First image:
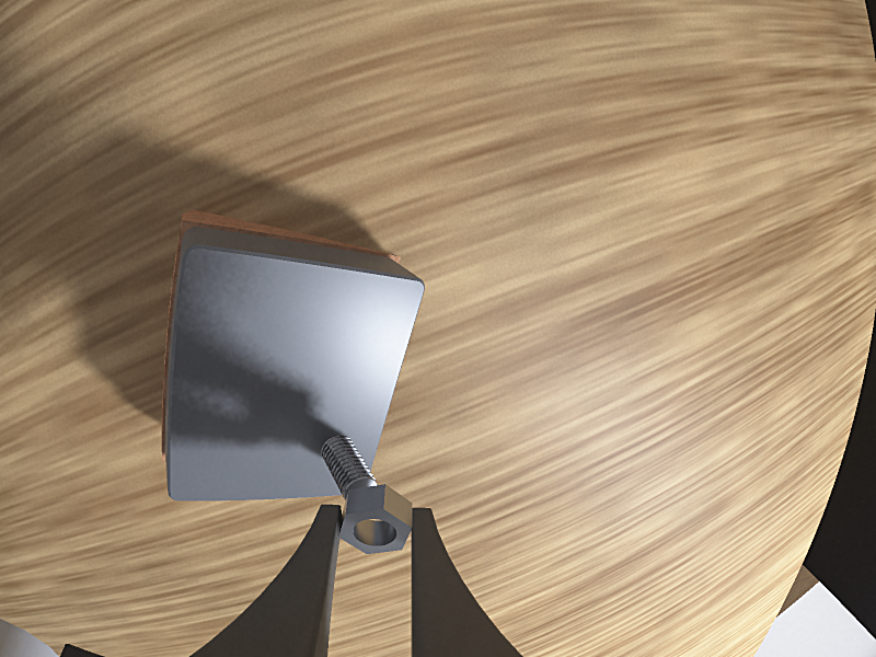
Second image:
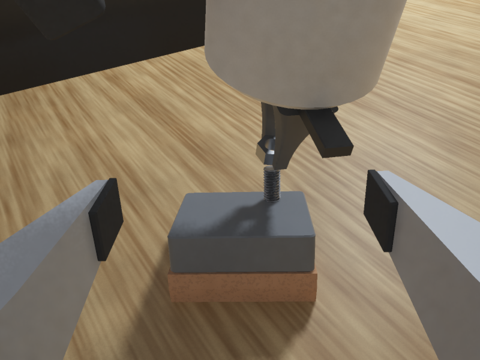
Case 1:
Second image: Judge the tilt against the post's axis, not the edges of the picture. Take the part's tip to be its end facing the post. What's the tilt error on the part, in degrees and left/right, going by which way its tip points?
8° left

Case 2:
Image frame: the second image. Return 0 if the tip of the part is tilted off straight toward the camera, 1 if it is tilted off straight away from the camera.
1

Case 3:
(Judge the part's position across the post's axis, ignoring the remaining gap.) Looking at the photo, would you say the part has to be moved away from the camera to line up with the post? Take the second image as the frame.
No

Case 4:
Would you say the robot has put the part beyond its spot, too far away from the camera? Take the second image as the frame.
Yes
